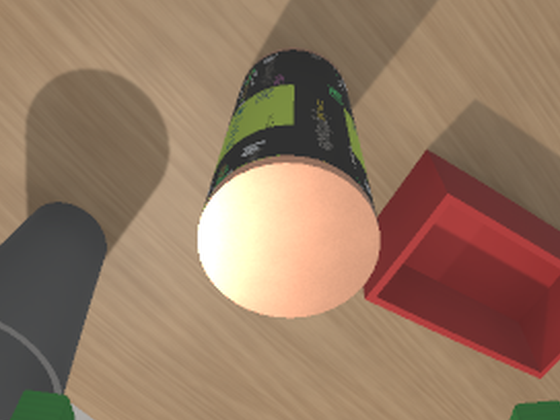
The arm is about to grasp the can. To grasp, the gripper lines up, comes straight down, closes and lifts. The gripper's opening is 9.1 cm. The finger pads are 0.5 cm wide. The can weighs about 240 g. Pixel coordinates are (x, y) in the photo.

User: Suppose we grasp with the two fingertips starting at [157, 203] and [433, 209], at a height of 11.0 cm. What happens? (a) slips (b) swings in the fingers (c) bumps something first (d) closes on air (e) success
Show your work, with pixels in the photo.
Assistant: Way in: clear.
The fingers overlap it by 2.4 cm from their tips.
Width at the pads: 5.2 cm
Once gripped, the pads press on it head-on.
Weight: about 240 g
Center of mass: [291, 153], 0.1 cm horizontally from the middle of where it's gripped
The pads can hold that.
Answer: e
